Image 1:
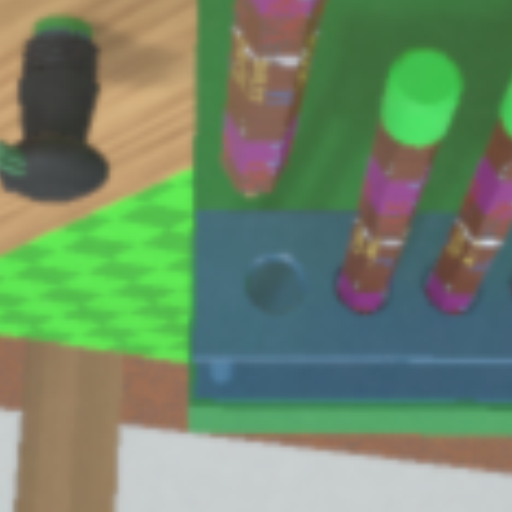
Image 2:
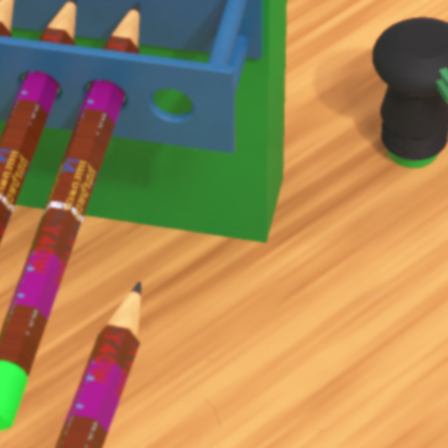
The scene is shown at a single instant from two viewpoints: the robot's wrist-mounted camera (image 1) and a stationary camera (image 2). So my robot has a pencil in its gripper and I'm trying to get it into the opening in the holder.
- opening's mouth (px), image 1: (275, 283)
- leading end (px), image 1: (249, 193)
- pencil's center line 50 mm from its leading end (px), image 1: (265, 97)
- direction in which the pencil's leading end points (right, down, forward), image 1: [-0.04, 0.44, 0.90]
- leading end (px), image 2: (139, 283)
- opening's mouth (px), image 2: (171, 105)
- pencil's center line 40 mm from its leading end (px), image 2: (91, 414)
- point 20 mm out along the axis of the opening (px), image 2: (153, 163)
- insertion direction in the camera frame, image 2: [0.25, -0.78, 0.57]
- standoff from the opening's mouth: 58.7 mm
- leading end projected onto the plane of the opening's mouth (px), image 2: (195, 103)
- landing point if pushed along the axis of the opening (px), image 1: (244, 292)
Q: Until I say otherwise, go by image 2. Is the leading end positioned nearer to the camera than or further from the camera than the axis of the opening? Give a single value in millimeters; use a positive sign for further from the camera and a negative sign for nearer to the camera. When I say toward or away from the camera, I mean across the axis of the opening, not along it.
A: -3.3
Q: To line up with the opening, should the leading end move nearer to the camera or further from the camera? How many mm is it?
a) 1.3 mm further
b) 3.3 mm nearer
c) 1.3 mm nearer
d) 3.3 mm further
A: d
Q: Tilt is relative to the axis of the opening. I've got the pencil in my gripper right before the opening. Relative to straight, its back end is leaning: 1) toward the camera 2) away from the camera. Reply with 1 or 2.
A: 1
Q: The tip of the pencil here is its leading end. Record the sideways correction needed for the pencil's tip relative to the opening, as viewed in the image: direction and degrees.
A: Left, 2°
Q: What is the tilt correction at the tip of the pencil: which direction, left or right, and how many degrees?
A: Left, 2°
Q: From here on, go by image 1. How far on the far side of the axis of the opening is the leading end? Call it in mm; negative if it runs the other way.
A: -2.4
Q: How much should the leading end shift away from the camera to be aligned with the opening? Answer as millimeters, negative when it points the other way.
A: 2.4
